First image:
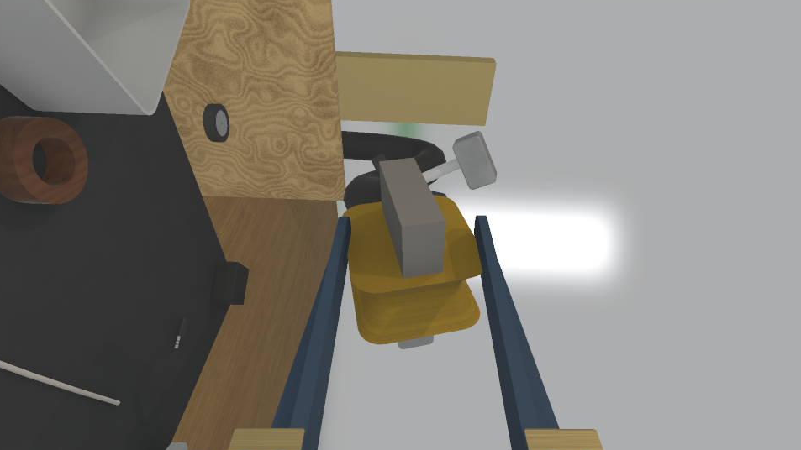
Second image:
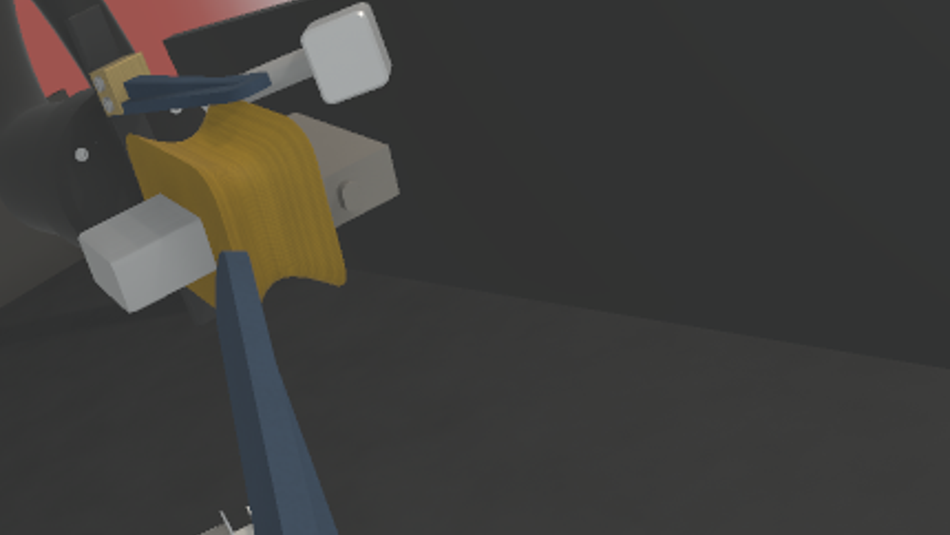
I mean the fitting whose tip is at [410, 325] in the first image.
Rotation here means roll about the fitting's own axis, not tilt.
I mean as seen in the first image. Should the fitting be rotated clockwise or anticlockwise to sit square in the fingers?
clockwise
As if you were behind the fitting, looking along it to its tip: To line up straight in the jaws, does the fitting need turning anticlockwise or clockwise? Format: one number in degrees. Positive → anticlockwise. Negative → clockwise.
-13
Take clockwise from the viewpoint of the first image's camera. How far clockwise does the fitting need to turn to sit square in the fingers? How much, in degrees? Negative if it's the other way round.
13
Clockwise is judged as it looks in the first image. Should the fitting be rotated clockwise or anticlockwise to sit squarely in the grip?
clockwise
